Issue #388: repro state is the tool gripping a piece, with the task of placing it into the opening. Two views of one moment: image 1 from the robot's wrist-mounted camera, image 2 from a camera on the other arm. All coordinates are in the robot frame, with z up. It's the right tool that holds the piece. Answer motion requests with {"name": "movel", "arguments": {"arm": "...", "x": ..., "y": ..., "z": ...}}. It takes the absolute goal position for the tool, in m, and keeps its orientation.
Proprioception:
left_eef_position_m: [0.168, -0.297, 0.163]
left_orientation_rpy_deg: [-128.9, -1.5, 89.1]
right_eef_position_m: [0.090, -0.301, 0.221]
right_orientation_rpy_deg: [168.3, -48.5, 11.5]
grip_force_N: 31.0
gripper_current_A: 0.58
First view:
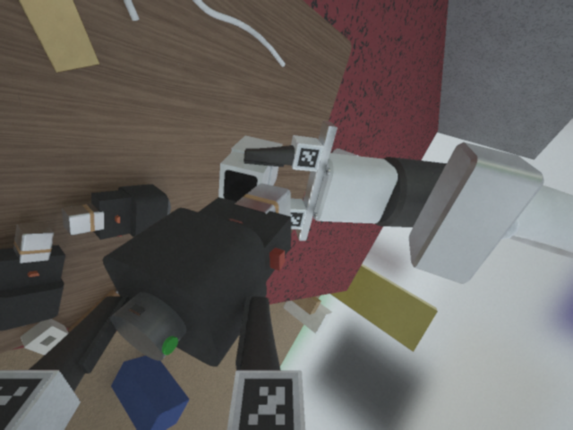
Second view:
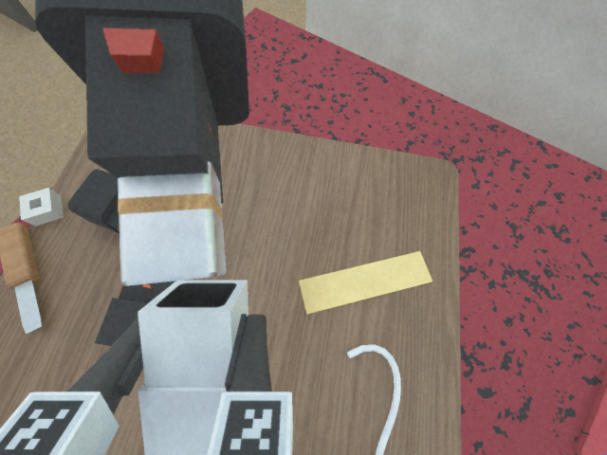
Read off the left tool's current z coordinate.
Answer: 0.163 m
